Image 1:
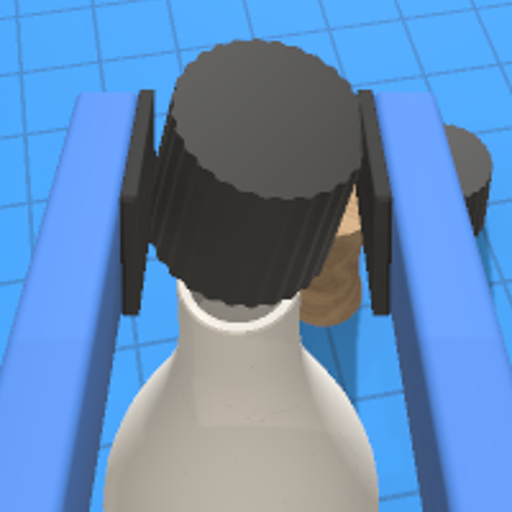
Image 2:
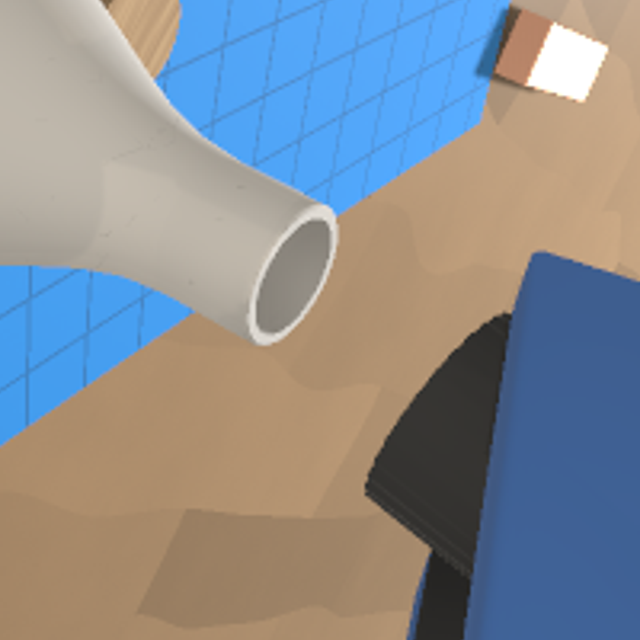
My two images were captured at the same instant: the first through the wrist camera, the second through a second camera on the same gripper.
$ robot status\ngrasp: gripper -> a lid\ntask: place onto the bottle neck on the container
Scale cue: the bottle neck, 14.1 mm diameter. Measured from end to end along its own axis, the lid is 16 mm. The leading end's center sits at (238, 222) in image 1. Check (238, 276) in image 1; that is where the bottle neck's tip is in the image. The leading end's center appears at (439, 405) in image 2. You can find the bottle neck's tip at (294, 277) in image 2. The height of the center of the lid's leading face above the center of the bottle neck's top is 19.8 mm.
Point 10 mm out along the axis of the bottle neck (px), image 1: (238, 220)
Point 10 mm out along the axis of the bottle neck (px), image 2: (385, 325)
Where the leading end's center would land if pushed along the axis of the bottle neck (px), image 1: (239, 337)

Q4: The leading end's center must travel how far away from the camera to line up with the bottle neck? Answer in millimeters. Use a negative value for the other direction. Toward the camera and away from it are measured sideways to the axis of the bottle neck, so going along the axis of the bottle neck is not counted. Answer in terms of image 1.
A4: 8

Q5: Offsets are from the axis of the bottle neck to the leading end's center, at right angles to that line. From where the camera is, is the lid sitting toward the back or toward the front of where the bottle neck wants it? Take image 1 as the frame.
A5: front
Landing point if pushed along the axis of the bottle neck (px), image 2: (246, 300)

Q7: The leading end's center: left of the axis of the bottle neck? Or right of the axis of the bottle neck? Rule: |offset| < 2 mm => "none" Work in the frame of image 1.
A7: none
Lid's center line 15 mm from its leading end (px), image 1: (268, 123)

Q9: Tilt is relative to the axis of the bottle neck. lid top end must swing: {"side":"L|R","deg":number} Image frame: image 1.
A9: {"side":"L","deg":11}

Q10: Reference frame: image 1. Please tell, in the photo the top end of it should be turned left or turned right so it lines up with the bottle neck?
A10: left

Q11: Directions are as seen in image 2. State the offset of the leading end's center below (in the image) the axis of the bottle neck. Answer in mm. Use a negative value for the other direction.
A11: 4

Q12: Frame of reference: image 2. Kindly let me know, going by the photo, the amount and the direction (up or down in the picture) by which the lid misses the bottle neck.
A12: Down, 4 mm

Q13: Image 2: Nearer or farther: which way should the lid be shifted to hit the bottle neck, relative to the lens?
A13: Farther

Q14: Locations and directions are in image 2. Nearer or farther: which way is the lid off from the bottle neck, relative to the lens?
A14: Nearer
